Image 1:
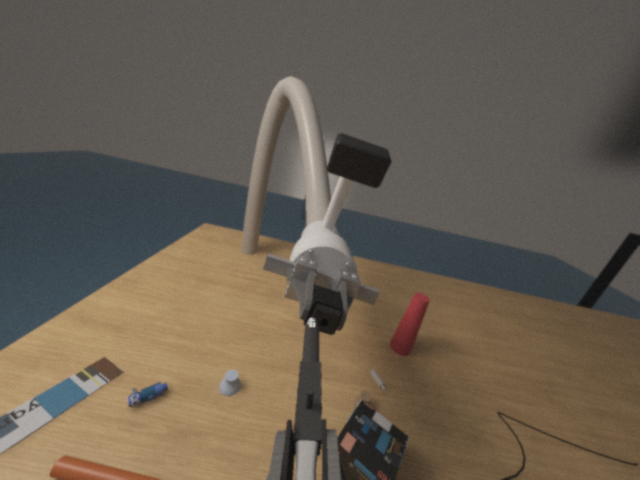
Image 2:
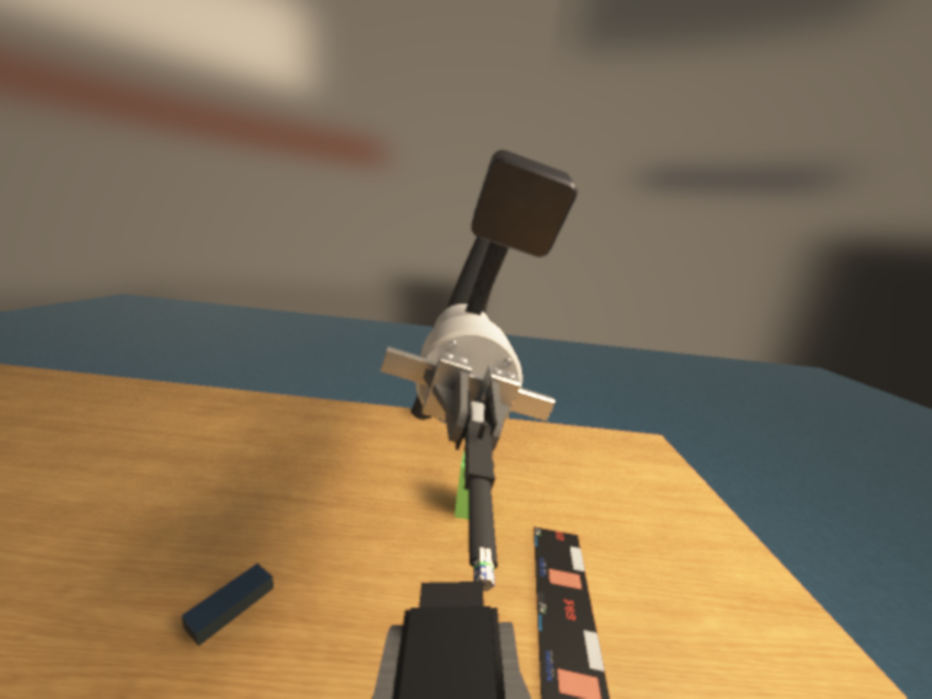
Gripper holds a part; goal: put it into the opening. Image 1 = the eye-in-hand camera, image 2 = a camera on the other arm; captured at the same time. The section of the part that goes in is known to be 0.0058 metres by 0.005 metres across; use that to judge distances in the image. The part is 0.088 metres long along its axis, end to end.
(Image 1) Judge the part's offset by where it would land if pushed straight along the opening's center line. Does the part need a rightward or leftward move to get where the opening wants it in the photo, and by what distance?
Rightward, 7 mm

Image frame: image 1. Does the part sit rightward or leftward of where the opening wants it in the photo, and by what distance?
Leftward, 7 mm

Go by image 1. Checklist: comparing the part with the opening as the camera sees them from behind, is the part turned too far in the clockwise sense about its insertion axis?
No

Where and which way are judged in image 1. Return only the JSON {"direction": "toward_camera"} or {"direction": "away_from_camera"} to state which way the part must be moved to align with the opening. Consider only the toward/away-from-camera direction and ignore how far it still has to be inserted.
{"direction": "away_from_camera"}
